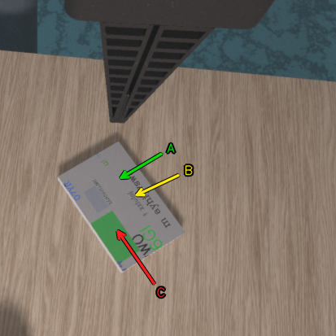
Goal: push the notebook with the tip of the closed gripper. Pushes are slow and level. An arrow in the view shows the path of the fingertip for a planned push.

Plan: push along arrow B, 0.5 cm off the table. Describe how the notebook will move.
It slides along with almost no turn.
